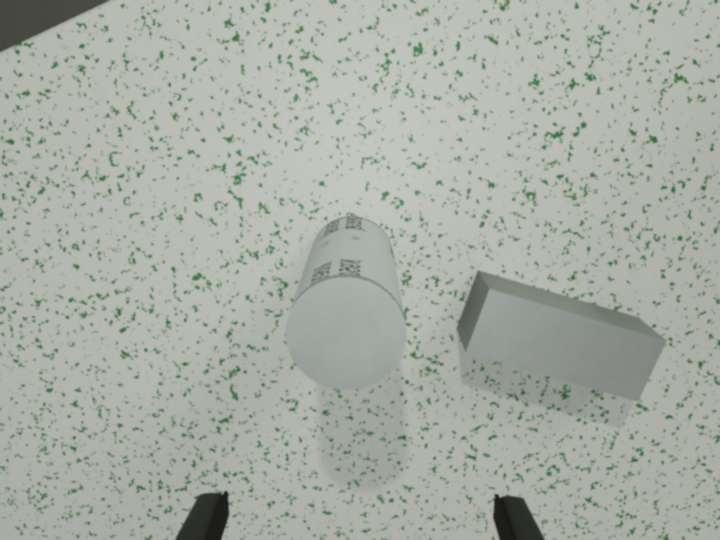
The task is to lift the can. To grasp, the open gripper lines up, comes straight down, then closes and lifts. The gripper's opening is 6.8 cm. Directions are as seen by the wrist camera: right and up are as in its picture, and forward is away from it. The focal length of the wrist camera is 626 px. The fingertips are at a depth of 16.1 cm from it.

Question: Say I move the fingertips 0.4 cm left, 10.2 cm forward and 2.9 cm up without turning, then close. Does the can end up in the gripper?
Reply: No
